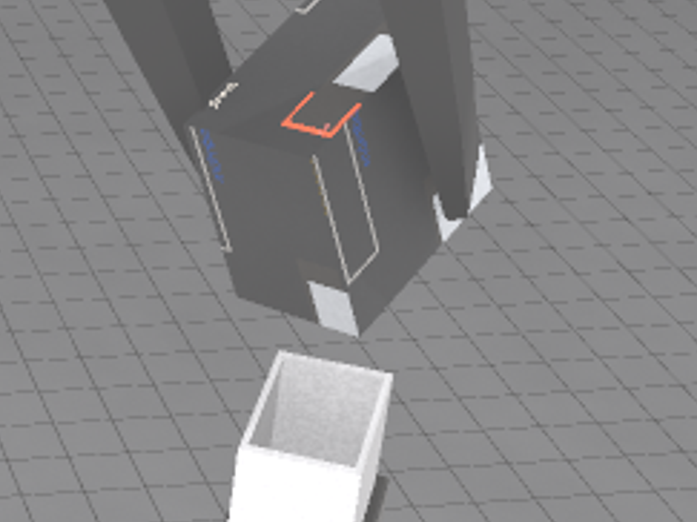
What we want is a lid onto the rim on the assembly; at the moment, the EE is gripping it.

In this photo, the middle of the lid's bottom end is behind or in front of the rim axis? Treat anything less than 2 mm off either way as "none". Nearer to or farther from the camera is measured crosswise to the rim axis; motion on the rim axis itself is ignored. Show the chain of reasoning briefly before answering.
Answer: Lower end at [364, 244], rim at [318, 410]
Gap along the axis ≈ 18.8 mm
Pushed straight on, it lands at [347, 352]
Its miss has a component of 61.7 px away from the viewer
Scale that way ≈ 3.32 px/mm
Offset = 61.7 / 3.32 = 18.6 mm
Final answer: behind
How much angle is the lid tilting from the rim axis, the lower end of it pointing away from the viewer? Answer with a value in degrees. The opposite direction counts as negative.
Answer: 16
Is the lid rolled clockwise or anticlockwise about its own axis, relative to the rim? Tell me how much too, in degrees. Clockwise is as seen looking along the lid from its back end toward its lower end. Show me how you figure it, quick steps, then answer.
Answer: Across its lower end, its midline runs from [304, 226] to [427, 262]
Matched to the rim, that would run from [292, 247] to [438, 241]
So it's rolled about 25° clockwise
Final answer: 25° clockwise
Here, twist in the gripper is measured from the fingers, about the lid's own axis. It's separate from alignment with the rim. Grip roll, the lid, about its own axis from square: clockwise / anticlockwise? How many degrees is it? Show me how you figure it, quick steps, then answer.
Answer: Across its lower end, its midline runs from [304, 226] to [427, 262]
Square in the fingers, that would run from [292, 246] to [438, 242]
So it's rolled about 24° clockwise
Final answer: 24° clockwise
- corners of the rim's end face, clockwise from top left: [278, 350], [393, 373], [361, 476], [238, 449]
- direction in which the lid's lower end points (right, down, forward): [0.34, 0.74, 0.58]
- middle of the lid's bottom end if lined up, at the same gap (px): [335, 298]
